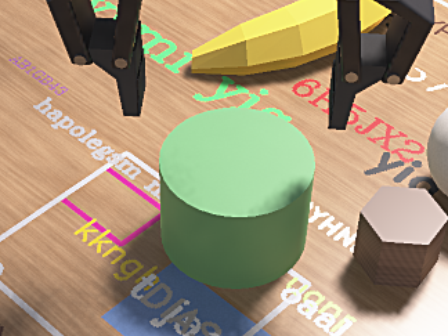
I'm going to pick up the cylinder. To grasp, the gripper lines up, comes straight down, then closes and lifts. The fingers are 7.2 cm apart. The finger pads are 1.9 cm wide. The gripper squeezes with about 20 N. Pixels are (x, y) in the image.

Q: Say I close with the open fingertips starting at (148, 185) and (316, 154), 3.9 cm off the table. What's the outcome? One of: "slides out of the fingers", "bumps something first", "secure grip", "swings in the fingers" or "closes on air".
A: secure grip
